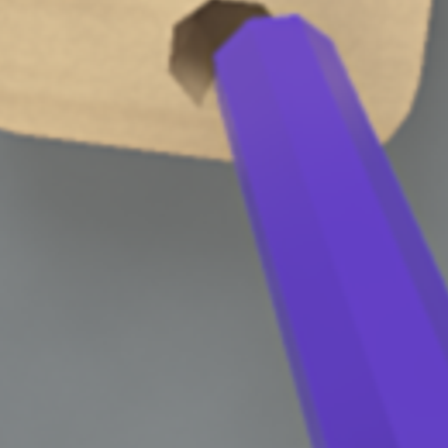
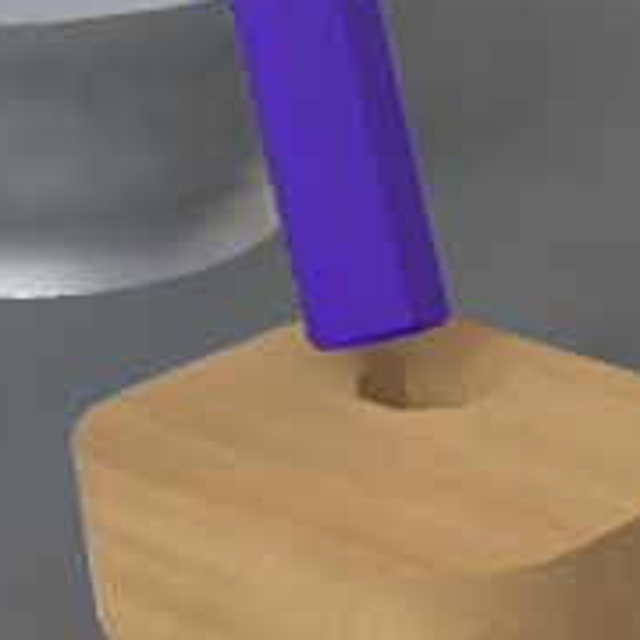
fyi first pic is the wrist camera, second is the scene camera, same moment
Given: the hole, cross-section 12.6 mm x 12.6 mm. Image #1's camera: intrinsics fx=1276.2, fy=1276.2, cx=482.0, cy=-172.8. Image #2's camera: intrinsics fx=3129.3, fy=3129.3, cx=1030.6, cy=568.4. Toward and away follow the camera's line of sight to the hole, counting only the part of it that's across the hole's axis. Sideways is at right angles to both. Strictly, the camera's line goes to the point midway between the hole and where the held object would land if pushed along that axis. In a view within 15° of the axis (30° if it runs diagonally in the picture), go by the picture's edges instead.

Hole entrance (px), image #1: (230, 56)
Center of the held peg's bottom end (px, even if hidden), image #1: (273, 65)
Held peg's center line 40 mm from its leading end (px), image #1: (371, 333)
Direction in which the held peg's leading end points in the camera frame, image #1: [-0.33, -0.34, 0.88]
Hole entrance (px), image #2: (431, 380)
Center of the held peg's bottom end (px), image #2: (381, 338)
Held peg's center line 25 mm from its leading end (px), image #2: (313, 49)
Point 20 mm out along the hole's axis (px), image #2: (411, 159)
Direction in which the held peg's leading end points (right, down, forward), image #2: [0.20, 0.97, 0.16]
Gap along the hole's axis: 3.1 mm
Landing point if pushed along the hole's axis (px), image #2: (384, 371)
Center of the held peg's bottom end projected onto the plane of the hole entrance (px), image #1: (277, 53)
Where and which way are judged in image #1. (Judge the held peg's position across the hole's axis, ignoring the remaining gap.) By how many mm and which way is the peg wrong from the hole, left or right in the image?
4.4 mm right
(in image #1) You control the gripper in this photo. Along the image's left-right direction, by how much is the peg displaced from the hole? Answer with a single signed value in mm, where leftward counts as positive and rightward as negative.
-4.4 mm
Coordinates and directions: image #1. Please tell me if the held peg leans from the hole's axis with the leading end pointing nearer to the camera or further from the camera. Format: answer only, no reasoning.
Nearer
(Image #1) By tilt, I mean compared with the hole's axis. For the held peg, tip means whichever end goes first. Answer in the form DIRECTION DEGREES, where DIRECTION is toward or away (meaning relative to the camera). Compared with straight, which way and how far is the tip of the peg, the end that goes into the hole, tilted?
toward 2
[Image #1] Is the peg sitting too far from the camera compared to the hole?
No
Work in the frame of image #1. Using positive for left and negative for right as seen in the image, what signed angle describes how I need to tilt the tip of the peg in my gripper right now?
-20°
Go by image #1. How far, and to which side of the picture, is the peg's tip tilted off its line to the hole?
20° to the left
